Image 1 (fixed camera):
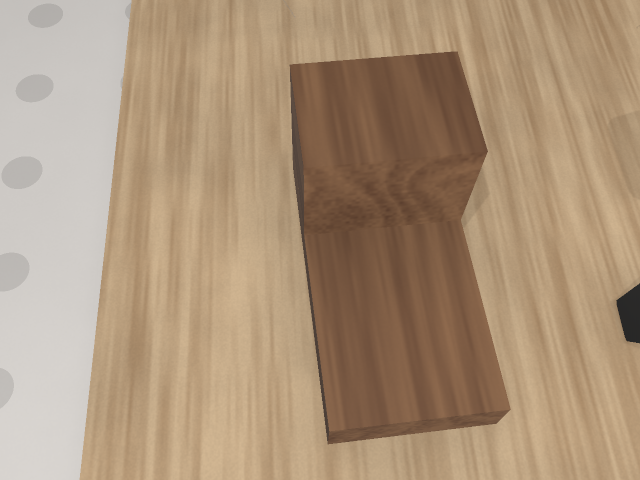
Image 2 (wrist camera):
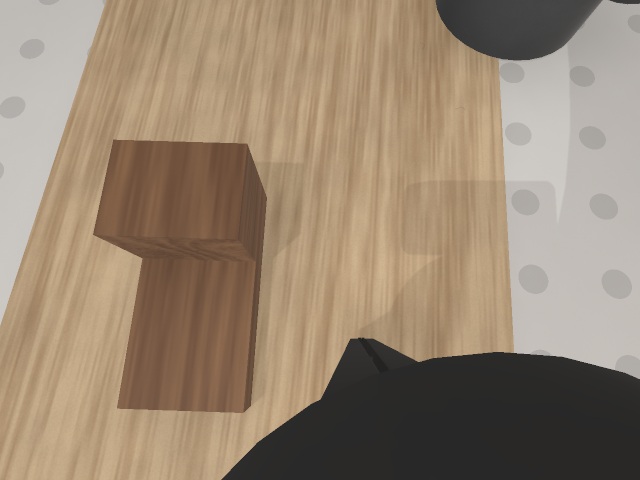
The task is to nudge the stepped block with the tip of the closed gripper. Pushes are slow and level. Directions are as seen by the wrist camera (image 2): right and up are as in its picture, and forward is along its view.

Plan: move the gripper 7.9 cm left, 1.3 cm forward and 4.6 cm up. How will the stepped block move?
It slides along with almost no turn.
